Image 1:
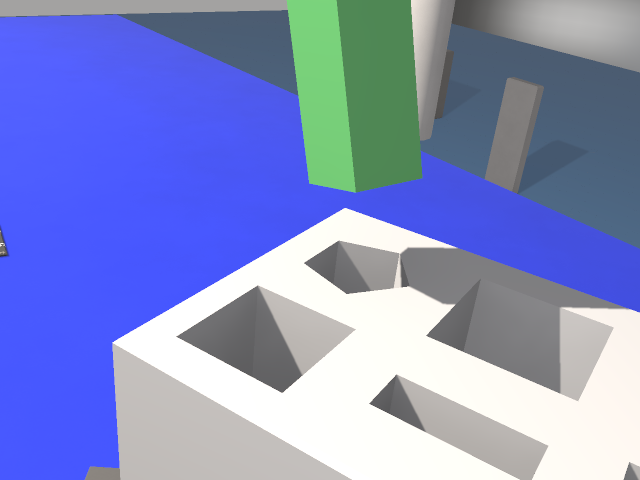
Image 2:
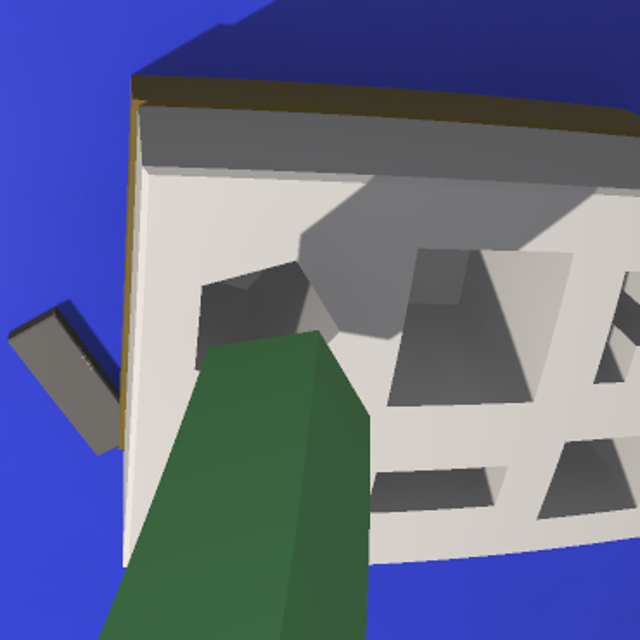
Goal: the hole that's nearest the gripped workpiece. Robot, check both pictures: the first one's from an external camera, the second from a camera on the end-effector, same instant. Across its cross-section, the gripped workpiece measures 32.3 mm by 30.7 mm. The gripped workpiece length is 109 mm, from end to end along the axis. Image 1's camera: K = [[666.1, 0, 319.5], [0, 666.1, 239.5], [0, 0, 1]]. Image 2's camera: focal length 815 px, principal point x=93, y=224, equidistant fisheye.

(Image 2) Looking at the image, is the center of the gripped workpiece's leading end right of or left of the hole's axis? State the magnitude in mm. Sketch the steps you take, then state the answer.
Tip at x=278, y=404, hole at x=262, y=330
Gap along the axis ≈ 29.2 mm
Pushed straight in, it lands at x=256, y=329
Its miss has a component of 6.0 px left
Scale that way ≈ 4.69 px/mm
Offset = 6.0 / 4.69 = 1.3 mm
So: Left, 1.3 mm

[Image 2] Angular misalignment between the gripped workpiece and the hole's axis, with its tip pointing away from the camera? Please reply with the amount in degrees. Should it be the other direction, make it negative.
6

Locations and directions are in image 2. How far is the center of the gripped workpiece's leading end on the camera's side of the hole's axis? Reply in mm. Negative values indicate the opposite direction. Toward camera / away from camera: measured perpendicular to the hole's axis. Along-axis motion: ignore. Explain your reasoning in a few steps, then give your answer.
Image 2: tip at x=278, y=404, hole at x=262, y=330
Image 1: tip at x=368, y=176, hole at x=359, y=266
Let g be the gap along the axis, d the offset away from image 2's camera, and s the offset to the right in image 2
s ≈ -1.3 mm
In image 2 it looks 13.9 mm out along the axis: 0.5 g + 0.87 d + 0.01 s = 13.9
In image 1 it looks 25.9 mm out along the axis: 0.87 g - 0.48 d - 0.05 s = 25.9
Solving: g = 29.2 mm, d = -0.8 mm
So: 0.8

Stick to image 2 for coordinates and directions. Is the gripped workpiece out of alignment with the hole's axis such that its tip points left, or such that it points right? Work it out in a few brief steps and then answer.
Tip at x=278, y=404
50 mm back along its center line: x=239, y=601
If it were straight, that would be at x=333, y=609
The difference has a component of 88.4 px left
At about 7.62 px/mm, that's 88.4 / 7.62 = 11.6 mm
Its rear end leans asin(11.6 / 50) = 13° that way, so its tip points right
So: Right

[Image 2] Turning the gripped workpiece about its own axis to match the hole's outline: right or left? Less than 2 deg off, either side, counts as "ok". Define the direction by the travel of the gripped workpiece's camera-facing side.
ok

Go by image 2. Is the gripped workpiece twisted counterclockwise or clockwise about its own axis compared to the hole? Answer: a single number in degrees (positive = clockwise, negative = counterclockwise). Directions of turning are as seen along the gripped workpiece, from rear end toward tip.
-1
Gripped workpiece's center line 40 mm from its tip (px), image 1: x=354, y=30
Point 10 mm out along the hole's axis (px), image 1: x=363, y=237
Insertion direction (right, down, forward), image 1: [-0.09, 0.88, 0.46]
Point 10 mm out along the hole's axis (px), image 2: x=270, y=353
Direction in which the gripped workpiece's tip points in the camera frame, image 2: [0.29, -0.33, 0.90]
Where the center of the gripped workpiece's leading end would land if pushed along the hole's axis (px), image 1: x=355, y=264
